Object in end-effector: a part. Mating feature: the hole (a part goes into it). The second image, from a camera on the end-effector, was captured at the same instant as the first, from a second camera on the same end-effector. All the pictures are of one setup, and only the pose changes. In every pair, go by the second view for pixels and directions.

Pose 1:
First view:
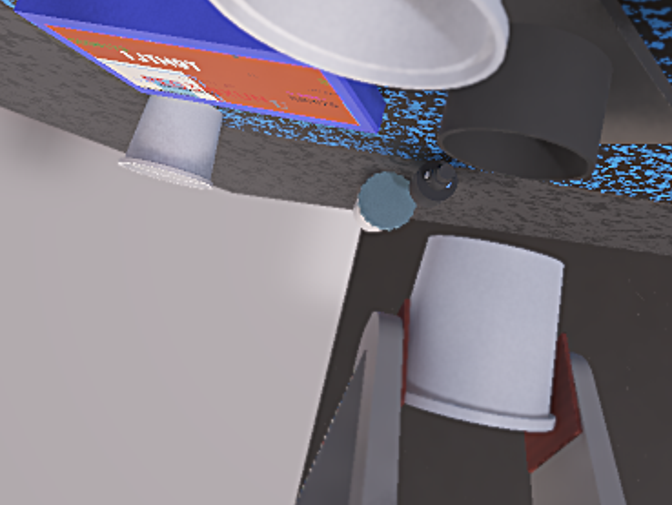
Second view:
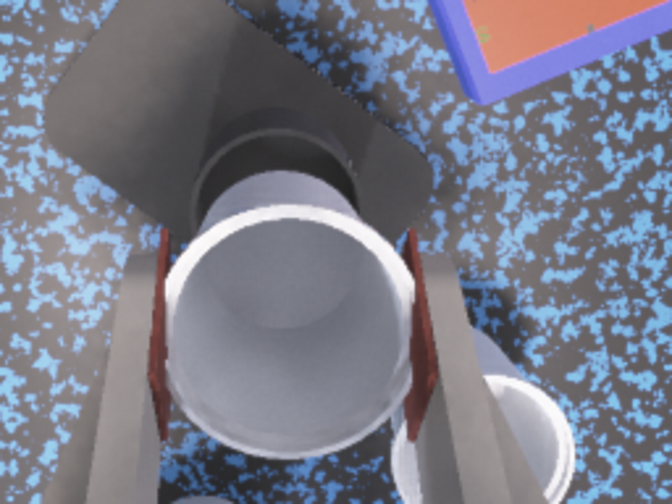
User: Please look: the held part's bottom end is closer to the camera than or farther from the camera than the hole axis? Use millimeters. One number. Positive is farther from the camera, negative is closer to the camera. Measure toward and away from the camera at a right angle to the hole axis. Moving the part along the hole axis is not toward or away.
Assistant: 0
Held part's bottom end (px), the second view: (281, 252)

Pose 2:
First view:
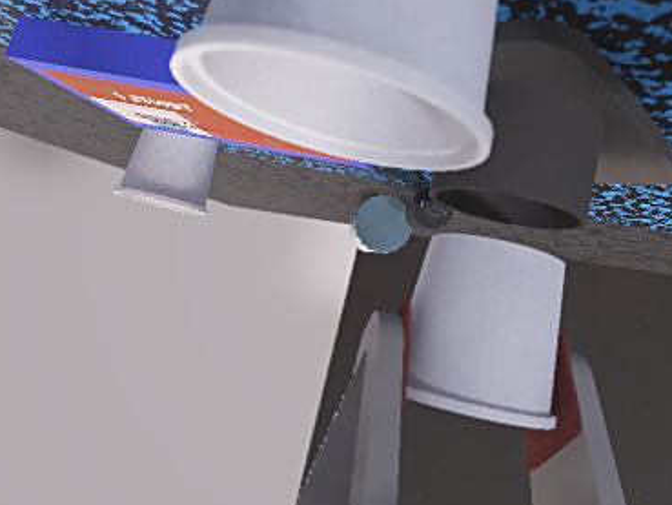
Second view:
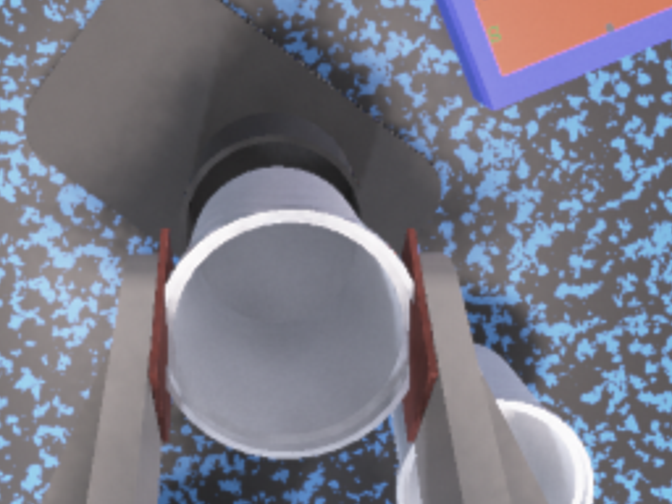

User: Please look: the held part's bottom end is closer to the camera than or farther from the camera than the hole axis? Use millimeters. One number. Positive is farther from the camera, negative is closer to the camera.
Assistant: 0
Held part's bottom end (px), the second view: (276, 247)

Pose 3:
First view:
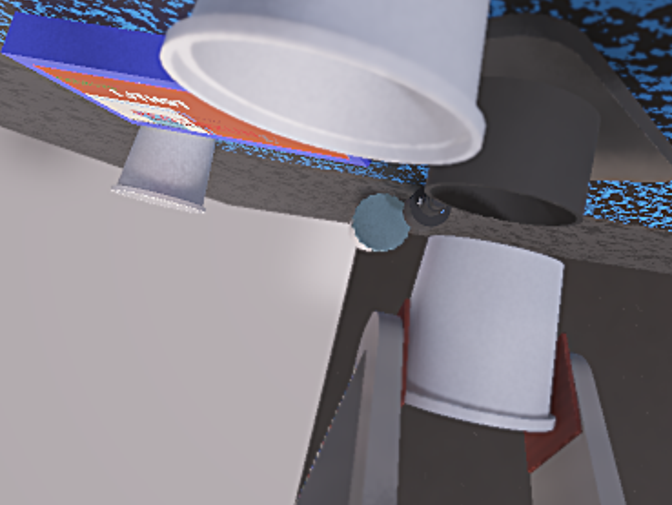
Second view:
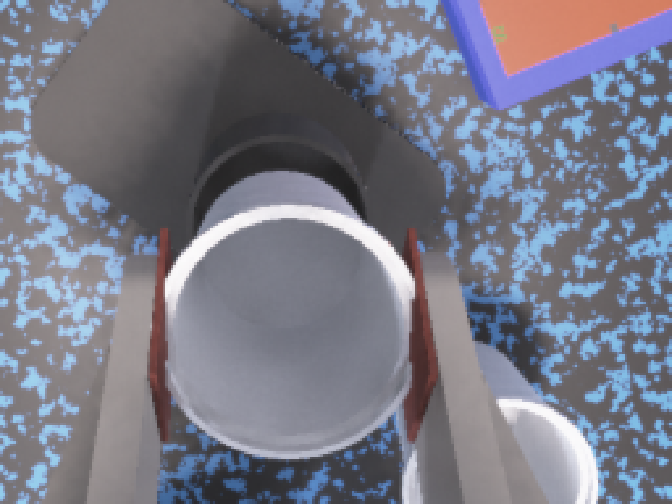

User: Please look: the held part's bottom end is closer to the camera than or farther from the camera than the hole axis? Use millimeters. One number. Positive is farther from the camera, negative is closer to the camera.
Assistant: 1
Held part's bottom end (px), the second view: (281, 252)

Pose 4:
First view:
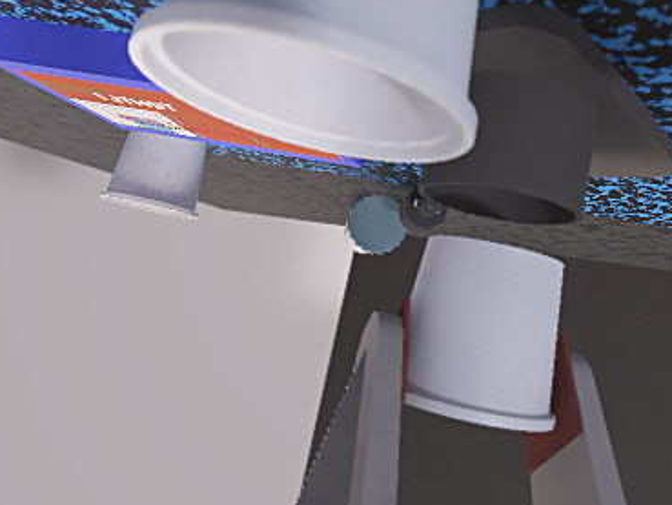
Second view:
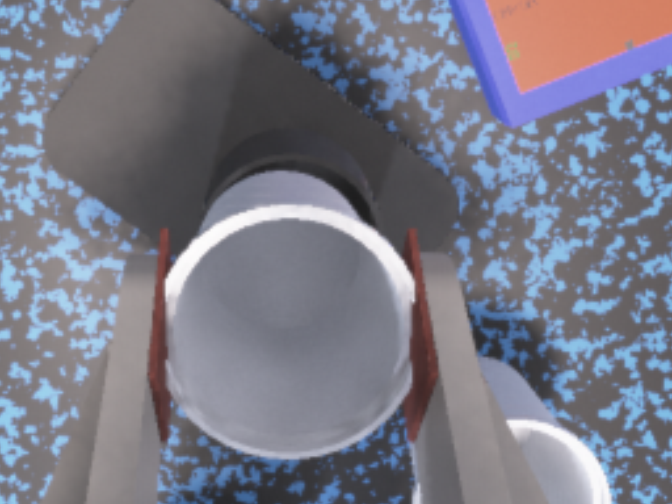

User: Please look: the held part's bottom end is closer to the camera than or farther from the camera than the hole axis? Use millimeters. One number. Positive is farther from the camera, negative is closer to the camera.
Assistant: -2
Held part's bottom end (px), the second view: (281, 252)

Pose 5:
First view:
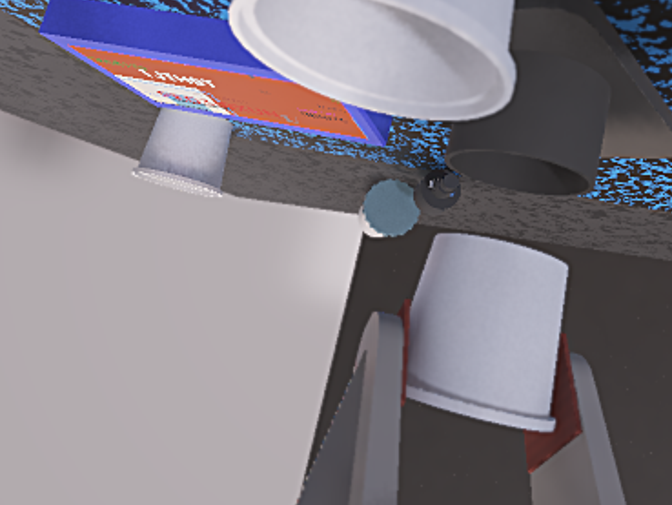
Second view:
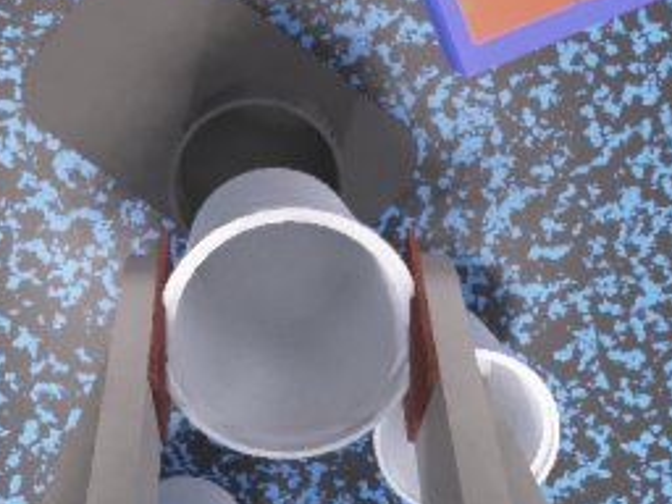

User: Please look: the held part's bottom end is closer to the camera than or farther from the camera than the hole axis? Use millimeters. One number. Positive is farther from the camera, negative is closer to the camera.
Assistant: 6
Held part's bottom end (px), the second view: (272, 248)
